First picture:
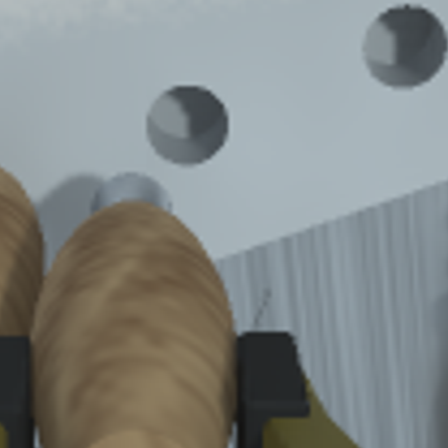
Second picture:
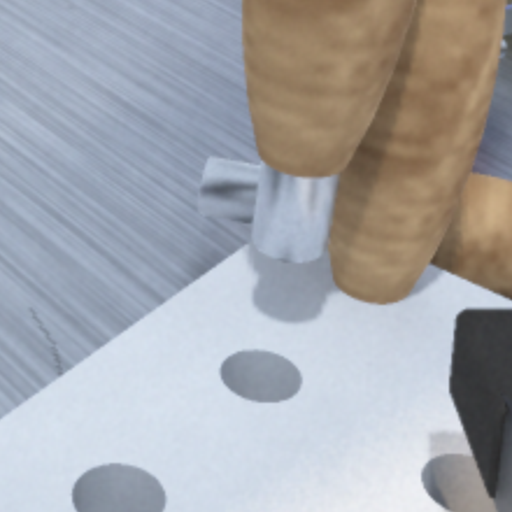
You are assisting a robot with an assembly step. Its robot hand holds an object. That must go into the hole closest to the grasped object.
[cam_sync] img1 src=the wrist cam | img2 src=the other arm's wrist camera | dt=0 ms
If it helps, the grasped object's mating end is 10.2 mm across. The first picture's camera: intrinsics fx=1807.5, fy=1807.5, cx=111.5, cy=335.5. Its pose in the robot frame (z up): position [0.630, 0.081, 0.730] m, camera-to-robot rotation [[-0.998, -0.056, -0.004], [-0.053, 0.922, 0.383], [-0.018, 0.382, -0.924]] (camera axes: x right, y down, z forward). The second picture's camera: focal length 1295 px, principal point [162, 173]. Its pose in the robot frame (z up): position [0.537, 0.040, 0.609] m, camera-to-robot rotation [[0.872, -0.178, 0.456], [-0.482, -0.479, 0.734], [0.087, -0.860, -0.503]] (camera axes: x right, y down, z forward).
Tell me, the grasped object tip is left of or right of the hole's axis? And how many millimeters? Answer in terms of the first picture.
7.4 mm left
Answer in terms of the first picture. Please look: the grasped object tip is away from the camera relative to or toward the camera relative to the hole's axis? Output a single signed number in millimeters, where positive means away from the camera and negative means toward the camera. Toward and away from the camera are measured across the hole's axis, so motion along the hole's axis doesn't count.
+6.5
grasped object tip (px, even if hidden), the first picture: [131, 211]
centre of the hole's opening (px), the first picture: [187, 125]
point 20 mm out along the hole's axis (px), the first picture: [190, 171]
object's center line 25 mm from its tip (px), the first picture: [132, 281]
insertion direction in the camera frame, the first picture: [0.02, -0.38, 0.92]
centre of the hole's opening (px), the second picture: [261, 375]
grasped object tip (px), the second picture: [289, 241]
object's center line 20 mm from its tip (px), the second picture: [310, 107]
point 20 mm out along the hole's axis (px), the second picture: [281, 248]
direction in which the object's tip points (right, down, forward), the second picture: [-0.08, 0.86, 0.51]
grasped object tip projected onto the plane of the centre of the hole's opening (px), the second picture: [274, 332]
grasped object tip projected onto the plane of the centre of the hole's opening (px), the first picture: [132, 174]
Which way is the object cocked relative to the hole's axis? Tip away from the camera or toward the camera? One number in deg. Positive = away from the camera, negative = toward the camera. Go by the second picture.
+1
